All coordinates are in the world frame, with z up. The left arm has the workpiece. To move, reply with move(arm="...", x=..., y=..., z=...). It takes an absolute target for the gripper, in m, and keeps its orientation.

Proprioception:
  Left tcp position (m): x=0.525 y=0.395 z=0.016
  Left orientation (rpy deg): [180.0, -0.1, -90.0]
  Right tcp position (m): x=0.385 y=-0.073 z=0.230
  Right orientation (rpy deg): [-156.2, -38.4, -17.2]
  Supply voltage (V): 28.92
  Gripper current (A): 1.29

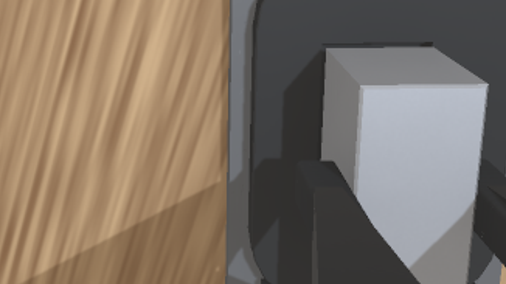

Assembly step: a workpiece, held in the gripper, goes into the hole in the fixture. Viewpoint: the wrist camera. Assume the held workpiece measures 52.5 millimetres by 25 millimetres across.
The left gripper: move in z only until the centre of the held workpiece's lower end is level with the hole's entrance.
move(arm="left", x=0.525, y=0.395, z=0.014)
